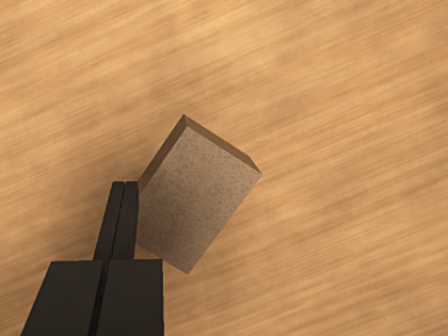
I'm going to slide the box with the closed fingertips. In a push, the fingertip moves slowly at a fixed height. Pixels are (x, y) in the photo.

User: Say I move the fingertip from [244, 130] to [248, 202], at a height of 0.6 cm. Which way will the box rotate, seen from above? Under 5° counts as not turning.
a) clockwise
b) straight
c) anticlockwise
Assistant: a
